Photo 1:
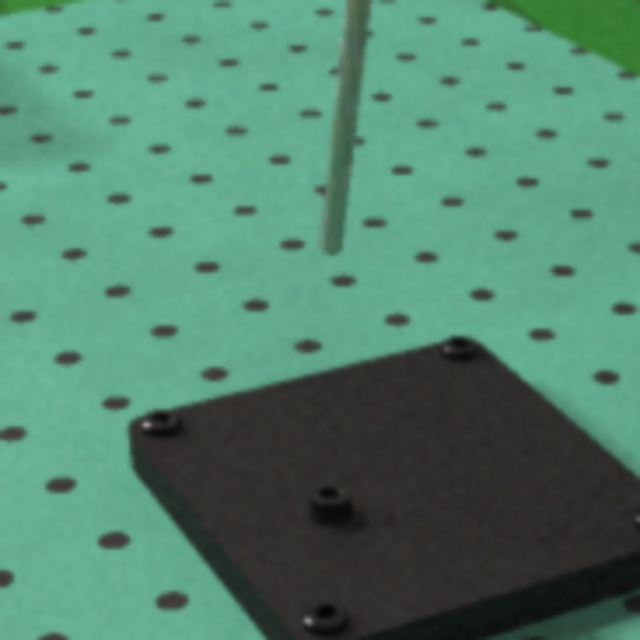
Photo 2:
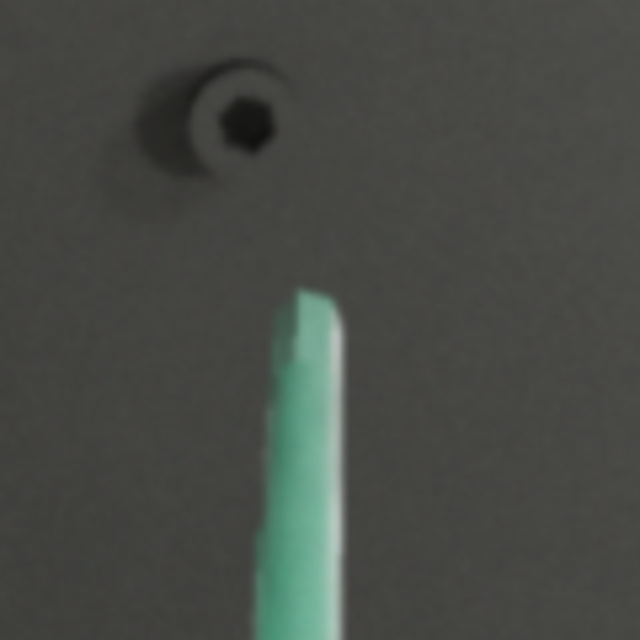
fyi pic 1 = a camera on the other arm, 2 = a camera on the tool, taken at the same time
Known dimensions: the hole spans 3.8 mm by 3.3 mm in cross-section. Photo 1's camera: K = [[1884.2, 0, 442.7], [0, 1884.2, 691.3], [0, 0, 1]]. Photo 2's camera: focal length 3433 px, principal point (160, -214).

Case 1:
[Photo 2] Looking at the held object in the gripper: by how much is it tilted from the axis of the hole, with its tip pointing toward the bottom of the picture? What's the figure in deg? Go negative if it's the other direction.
-6.5
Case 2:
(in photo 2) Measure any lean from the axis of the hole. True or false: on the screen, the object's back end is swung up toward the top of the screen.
False
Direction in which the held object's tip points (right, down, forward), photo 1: [-0.14, 0.80, 0.59]
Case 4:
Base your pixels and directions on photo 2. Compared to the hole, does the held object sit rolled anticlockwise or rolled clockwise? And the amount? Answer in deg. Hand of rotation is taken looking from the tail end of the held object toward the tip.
2.4 degrees anticlockwise
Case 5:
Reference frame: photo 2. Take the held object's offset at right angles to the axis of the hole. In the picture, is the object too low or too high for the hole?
It's too low in the picture.
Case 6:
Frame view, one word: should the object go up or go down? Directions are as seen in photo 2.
up
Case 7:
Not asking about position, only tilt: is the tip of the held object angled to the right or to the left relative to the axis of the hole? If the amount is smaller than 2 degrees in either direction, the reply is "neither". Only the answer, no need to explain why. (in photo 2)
Right
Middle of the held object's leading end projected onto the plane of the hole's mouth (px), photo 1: (336, 483)
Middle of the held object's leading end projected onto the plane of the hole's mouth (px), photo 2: (267, 166)
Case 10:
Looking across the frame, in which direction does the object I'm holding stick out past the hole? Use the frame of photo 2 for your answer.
To the right.
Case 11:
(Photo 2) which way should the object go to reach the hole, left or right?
left
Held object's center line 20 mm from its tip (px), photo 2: (302, 478)
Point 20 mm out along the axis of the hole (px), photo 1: (326, 380)
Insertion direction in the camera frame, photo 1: [-0.01, 0.79, 0.62]
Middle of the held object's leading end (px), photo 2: (307, 321)
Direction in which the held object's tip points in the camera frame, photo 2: [0.06, -0.20, 0.98]
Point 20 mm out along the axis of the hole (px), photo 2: (262, 191)
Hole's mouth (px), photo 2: (246, 125)
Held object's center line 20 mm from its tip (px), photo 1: (345, 118)
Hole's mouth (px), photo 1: (330, 492)
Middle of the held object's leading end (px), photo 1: (330, 251)
